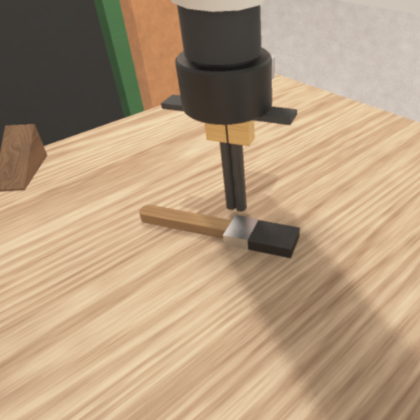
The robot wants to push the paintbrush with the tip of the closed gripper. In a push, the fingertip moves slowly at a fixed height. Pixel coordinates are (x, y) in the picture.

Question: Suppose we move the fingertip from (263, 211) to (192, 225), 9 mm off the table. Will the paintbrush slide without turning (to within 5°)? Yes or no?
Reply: No
